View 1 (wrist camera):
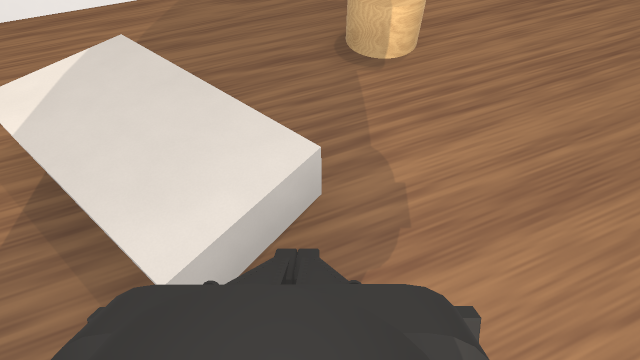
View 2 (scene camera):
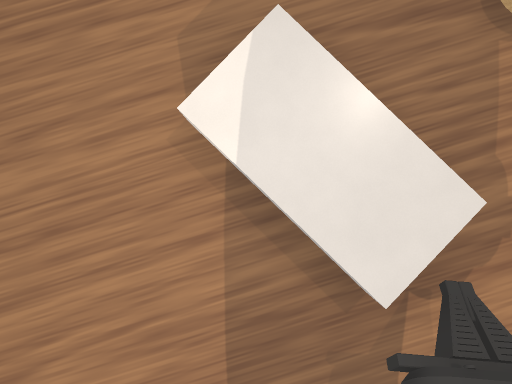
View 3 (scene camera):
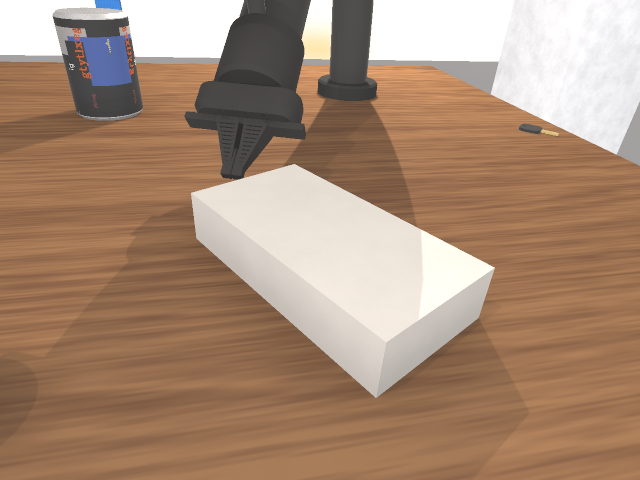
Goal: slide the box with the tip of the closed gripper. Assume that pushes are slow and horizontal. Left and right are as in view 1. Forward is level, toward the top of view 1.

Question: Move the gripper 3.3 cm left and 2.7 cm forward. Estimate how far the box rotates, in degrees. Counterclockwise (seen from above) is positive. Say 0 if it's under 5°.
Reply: 0

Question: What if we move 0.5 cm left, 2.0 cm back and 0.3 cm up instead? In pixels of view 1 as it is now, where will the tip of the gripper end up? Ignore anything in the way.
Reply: (281, 306)

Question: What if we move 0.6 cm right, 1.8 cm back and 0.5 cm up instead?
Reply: (312, 299)
